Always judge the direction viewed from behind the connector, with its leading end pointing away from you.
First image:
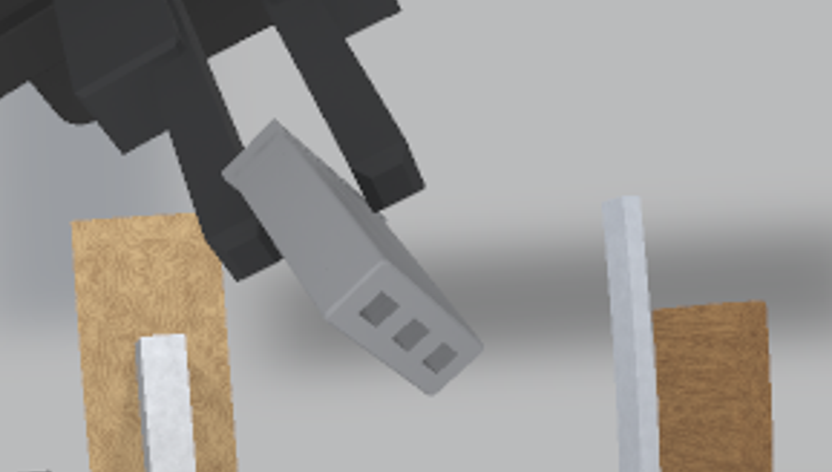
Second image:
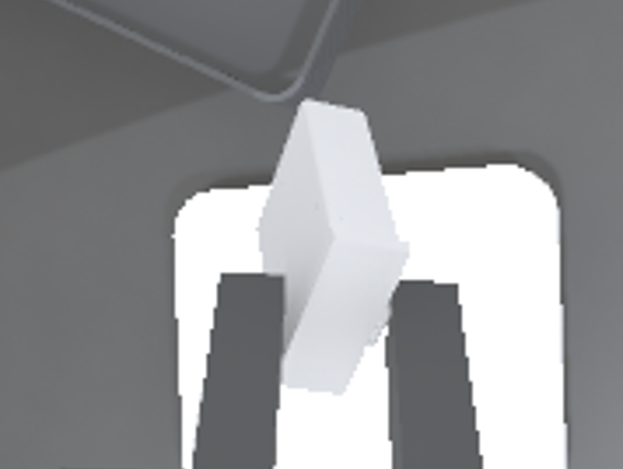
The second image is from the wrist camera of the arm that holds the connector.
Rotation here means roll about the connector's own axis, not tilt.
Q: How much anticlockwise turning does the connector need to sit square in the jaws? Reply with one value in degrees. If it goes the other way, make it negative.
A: +16.2
